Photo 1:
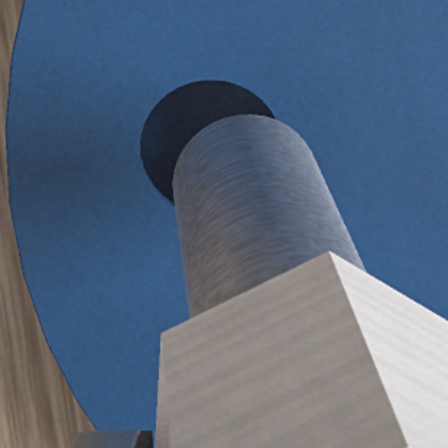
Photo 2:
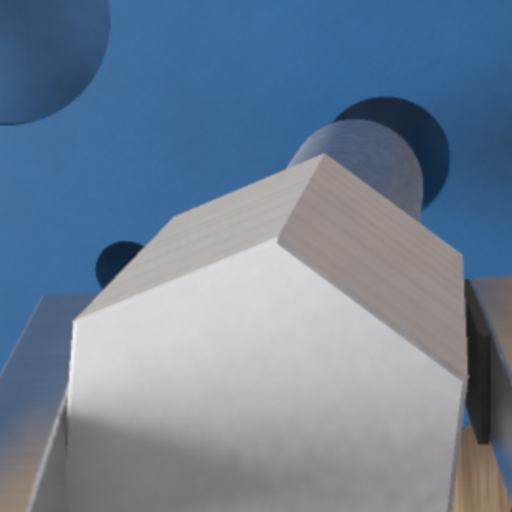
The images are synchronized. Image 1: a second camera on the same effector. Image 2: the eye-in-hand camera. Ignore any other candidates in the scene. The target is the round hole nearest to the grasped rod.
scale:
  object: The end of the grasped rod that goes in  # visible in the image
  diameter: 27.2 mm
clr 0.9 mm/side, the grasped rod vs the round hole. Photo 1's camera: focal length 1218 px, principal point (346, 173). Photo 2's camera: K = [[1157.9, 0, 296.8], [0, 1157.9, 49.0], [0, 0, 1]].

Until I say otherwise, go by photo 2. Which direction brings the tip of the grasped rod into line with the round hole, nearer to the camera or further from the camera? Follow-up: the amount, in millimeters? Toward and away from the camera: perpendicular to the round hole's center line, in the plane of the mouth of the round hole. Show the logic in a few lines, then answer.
Photo 2: tip at (355, 185), round hole at (385, 160)
Photo 1: tip at (246, 183), round hole at (211, 149)
Let g be the gap along the axis, d the offset away from photo 2's camera, and s the offset to the right in photo 2
s ≈ -6.4 mm
In photo 2 it looks 4.6 mm out along the axis: 0.26 g + 0.96 d + 0.05 s = 4.6
In photo 1 it looks 6.3 mm out along the axis: 0.27 g - 0.96 d + 0.1 s = 6.3
Solving: g = 22.4 mm, d = -0.9 mm
=> further, 0.9 mm
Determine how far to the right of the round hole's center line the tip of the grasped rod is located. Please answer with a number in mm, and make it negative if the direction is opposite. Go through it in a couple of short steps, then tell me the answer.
Tip at (355, 185), round hole at (385, 160)
Gap along the axis ≈ 22.2 mm
Pushed straight in, it lands at (355, 157)
Its miss has a component of 29.1 px to the left
Scale that way ≈ 4.52 px/mm
Offset = 29.1 / 4.52 = 6.4 mm
=> -6.4
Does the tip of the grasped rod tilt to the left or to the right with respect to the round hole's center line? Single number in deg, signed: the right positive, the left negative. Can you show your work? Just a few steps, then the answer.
Tip at (355, 185)
50 mm back along its center line: (331, 253)
If it were straight, that would be at (355, 273)
The difference has a component of 23.5 px to the left
At about 6.24 px/mm, that's 23.5 / 6.24 = 3.8 mm
Its rear end leans asin(3.8 / 50) = 4° that way, so its tip points to the right
=> 4
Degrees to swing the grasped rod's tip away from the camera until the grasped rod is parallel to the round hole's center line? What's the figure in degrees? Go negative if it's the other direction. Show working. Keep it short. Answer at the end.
If it were straight, the grasped rod would be seen about 16° from end-on
It's seen about 13° from end-on
Its rear end leans 16 - 13 = 3° nearer to the camera, so its tip points further from the camera
=> -3
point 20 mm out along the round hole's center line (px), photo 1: (211, 178)
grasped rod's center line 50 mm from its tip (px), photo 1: (280, 302)
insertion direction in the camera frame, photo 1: [-0.10, -0.29, 0.95]
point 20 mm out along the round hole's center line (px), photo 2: (387, 186)
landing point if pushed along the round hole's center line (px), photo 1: (243, 151)
